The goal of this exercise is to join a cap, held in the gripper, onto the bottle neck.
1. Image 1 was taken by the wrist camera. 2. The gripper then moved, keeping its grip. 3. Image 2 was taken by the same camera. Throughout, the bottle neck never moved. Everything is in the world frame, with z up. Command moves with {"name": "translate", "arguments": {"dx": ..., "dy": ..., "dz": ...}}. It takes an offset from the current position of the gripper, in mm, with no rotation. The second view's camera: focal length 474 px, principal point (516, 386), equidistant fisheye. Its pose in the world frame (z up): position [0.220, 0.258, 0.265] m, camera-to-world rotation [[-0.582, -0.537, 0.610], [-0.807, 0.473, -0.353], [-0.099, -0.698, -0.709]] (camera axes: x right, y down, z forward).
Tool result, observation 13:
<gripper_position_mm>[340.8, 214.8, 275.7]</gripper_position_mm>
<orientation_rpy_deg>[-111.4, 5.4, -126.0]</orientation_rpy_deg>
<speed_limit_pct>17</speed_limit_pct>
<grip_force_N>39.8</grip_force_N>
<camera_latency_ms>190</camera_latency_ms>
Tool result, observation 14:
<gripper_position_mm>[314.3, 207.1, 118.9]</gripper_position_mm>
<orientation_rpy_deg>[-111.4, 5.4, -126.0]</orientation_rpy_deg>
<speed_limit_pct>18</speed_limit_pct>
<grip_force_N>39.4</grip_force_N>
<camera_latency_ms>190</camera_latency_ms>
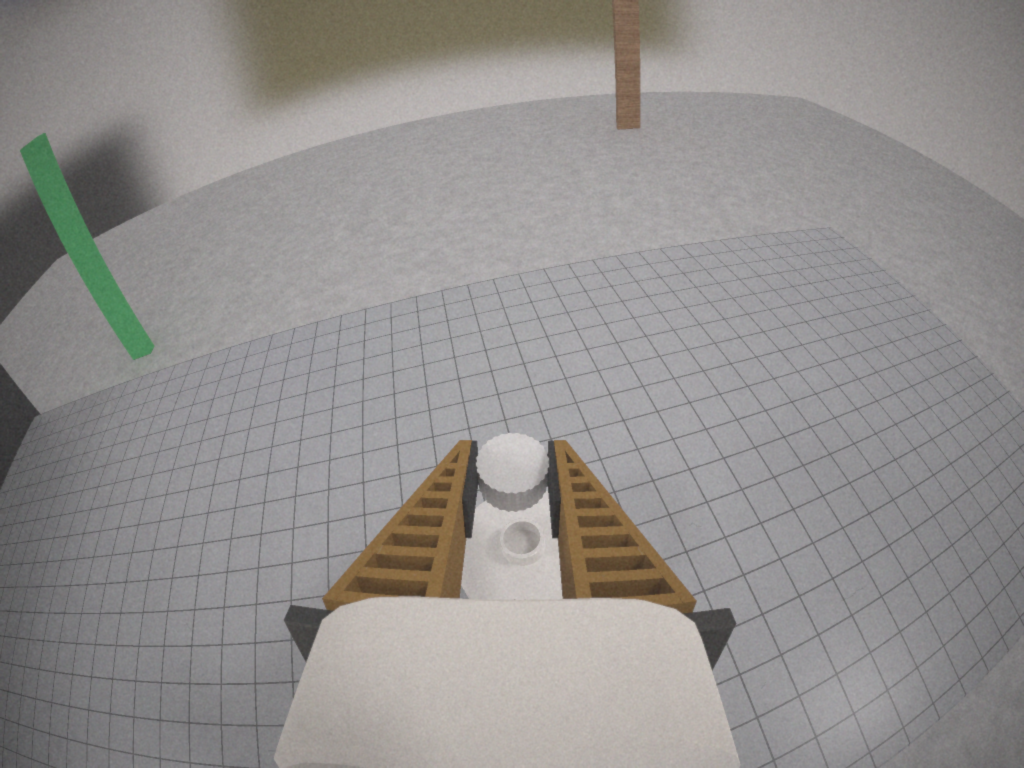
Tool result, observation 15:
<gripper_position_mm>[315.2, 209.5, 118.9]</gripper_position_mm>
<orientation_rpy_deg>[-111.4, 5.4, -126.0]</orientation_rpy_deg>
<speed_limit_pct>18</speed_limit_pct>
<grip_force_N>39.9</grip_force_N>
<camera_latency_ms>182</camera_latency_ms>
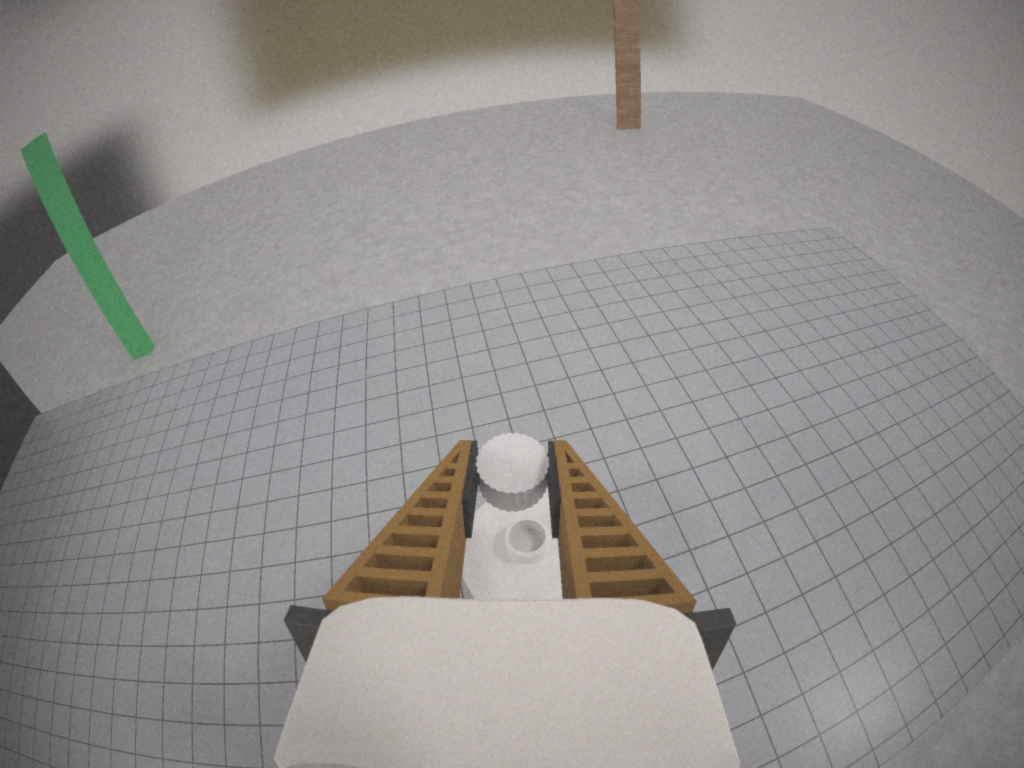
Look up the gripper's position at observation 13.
[340.8, 214.8, 275.7]
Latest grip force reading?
39.9 N
